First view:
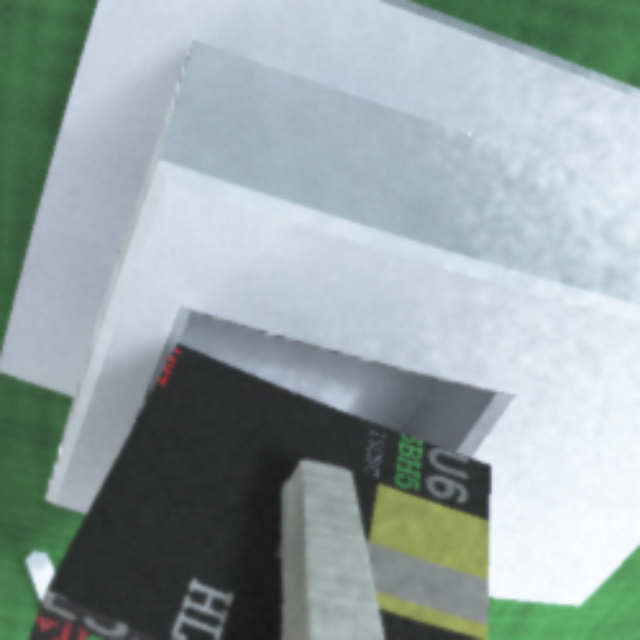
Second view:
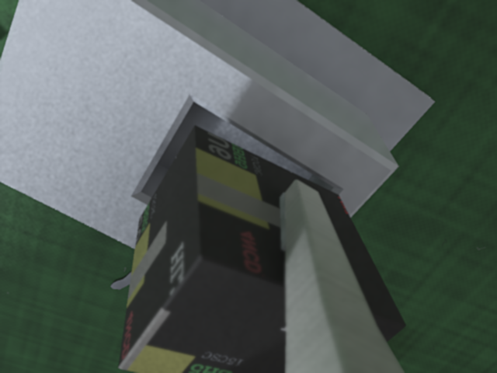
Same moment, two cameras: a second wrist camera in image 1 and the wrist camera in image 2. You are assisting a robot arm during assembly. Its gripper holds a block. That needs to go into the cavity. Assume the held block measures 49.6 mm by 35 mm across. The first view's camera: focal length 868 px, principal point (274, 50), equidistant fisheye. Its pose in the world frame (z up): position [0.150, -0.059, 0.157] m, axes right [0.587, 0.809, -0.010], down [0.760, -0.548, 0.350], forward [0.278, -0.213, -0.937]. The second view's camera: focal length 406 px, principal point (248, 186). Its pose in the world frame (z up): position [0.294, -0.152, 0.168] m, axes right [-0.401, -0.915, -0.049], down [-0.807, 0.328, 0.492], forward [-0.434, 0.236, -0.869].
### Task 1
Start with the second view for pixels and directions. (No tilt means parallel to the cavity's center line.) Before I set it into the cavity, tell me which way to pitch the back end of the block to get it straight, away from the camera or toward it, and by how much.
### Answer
Toward the camera by 4.7°
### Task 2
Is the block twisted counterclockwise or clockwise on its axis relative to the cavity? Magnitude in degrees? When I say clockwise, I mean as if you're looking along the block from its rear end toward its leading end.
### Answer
0.5 deg counterclockwise
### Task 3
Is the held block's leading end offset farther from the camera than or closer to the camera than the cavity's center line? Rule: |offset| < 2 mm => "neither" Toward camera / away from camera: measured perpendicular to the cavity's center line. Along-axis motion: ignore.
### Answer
neither
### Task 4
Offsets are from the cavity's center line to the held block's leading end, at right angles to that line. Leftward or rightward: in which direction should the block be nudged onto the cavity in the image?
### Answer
Leftward
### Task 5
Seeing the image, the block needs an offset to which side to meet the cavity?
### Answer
The left
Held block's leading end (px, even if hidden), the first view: (295, 480)
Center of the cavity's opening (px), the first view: (307, 443)
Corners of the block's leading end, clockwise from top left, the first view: (180, 344), (486, 463), (391, 586), (125, 483)
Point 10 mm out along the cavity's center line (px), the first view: (309, 489)
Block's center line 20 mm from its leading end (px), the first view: (268, 575)
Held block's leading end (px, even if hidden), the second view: (240, 205)
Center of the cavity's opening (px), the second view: (235, 192)
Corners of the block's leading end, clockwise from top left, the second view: (195, 126), (336, 194), (274, 265), (141, 217)
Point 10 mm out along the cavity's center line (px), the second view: (232, 209)
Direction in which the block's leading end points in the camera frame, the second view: [-0.13, -0.58, 0.81]
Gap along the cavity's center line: 8 mm
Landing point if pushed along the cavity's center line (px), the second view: (242, 192)
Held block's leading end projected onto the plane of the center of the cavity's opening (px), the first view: (294, 445)
